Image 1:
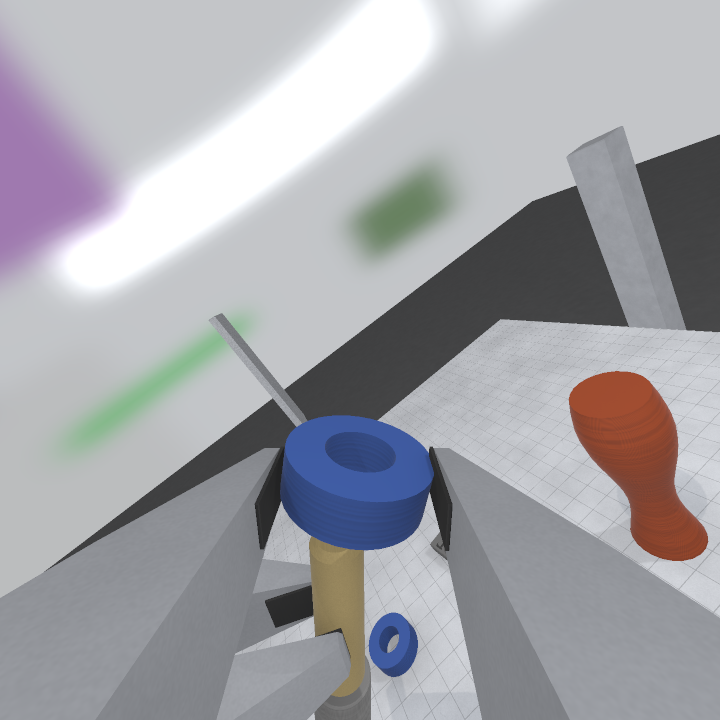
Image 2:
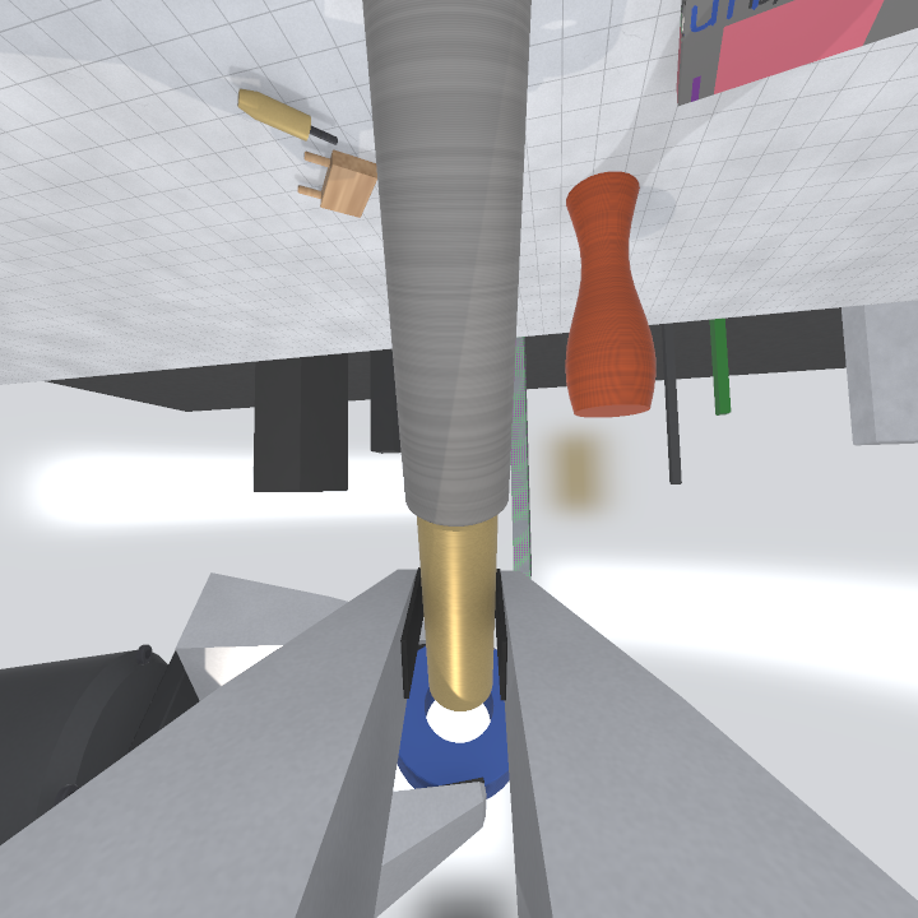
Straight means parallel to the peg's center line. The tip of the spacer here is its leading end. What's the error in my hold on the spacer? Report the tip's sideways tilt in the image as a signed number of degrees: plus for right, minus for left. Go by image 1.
-10°
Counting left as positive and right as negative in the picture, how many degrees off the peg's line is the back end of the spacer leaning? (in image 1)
-10°
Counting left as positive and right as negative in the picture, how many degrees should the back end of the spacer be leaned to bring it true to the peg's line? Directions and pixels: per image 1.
10°
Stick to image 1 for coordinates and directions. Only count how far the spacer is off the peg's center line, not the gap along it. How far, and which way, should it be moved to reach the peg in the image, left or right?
4.9 mm left
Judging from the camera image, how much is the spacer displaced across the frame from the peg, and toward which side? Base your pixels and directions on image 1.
4.9 mm toward the right
